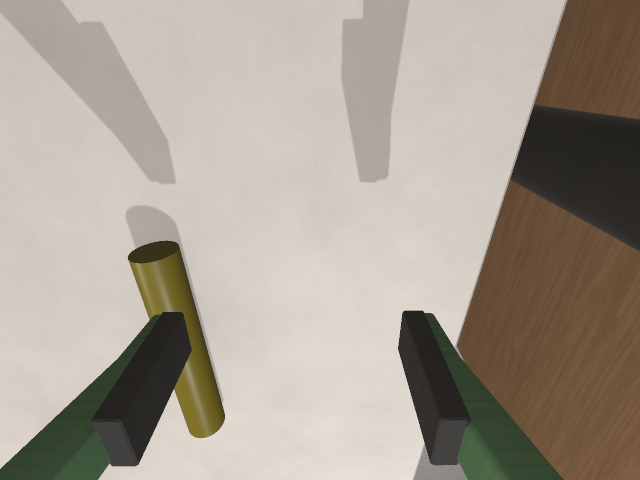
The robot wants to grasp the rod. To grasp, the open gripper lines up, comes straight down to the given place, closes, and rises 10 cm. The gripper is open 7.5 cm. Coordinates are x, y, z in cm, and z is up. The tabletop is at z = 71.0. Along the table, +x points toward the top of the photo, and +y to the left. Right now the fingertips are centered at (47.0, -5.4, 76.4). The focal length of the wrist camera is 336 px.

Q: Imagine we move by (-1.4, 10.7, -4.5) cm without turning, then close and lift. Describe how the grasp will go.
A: A finger hits the rod on the way in.

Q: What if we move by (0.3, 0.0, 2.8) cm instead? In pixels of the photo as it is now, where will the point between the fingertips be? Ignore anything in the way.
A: (286, 392)

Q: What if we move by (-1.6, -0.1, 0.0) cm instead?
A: (298, 365)

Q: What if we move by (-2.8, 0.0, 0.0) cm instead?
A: (296, 386)

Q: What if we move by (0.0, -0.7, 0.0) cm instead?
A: (312, 331)

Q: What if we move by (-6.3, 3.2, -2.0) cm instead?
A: (235, 403)

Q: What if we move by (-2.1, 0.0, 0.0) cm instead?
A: (295, 374)

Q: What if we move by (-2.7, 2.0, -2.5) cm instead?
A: (256, 338)
